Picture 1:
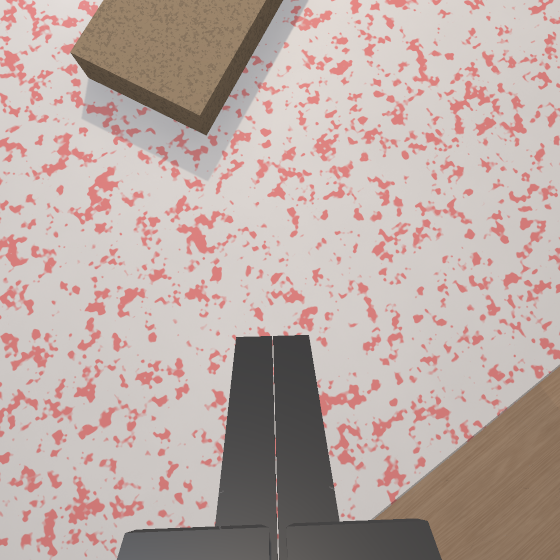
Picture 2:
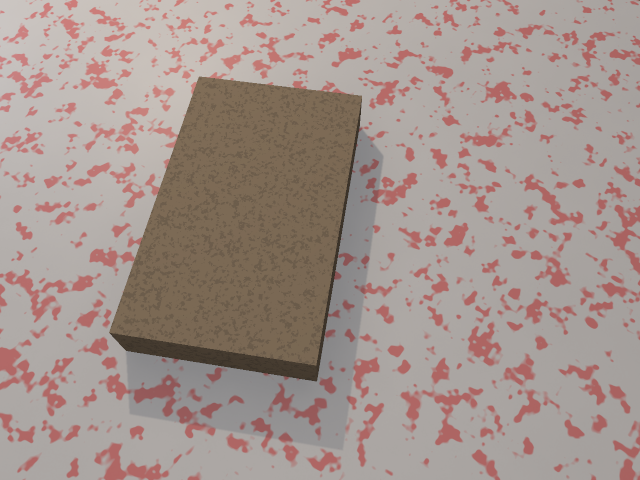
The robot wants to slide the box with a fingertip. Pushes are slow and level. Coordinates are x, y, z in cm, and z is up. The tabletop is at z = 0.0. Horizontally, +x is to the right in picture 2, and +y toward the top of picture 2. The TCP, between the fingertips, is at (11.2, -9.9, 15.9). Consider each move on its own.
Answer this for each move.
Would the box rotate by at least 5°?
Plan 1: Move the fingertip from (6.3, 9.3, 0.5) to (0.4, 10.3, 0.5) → No
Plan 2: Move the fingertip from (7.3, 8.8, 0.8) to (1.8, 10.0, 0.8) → No
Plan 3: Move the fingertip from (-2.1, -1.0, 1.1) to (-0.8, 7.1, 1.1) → No
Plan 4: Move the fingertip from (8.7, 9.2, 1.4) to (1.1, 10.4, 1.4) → No
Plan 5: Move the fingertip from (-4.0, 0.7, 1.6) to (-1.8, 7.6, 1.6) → No
